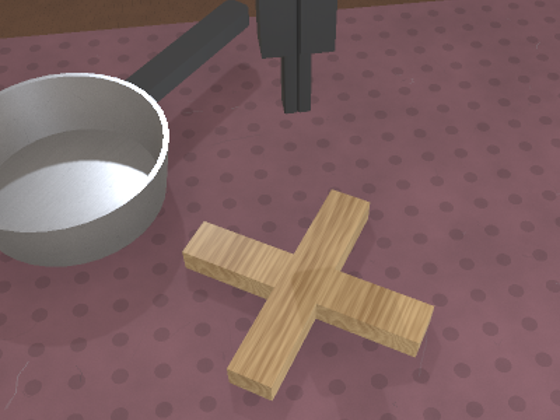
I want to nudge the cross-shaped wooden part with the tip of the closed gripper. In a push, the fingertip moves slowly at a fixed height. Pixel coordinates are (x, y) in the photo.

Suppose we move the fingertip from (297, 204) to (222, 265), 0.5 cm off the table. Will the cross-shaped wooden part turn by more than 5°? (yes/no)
yes
